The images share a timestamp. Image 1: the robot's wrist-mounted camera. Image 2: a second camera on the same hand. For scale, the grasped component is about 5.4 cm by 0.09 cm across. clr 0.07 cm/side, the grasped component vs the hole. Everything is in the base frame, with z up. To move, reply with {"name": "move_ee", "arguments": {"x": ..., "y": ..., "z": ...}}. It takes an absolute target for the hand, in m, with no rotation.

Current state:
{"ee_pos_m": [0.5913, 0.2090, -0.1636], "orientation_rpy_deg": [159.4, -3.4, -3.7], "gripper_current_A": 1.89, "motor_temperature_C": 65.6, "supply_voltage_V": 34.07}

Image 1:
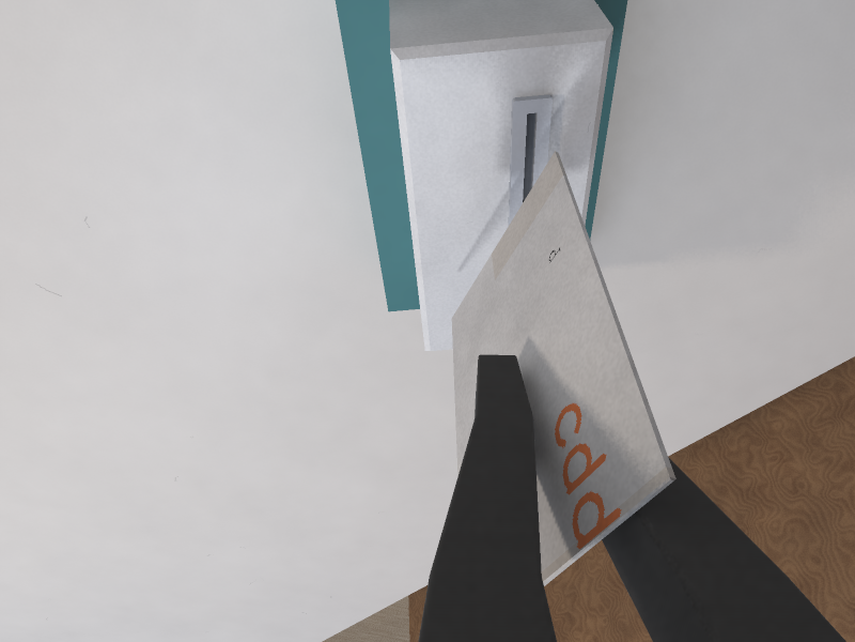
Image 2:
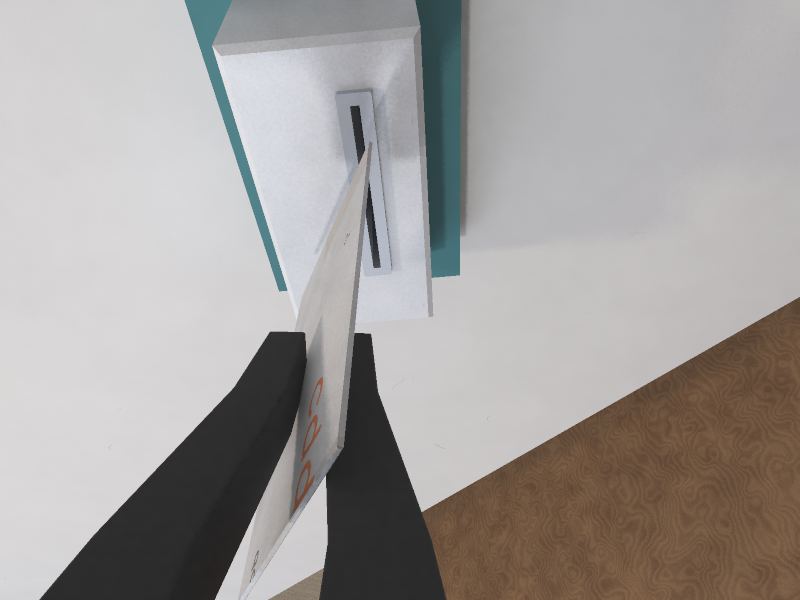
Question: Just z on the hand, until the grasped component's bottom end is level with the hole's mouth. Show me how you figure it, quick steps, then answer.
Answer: Now at [0.5913, 0.2090, -0.1636]
Move by [0.0000, 0.0000, -0.0137]
x: 0.5913 + 0.0000 = 0.5913
y: 0.2090 + 0.0000 = 0.2090
z: -0.1636 - 0.0137 = -0.1773
So: {"name": "move_ee", "arguments": {"x": 0.5913, "y": 0.2090, "z": -0.1773}}
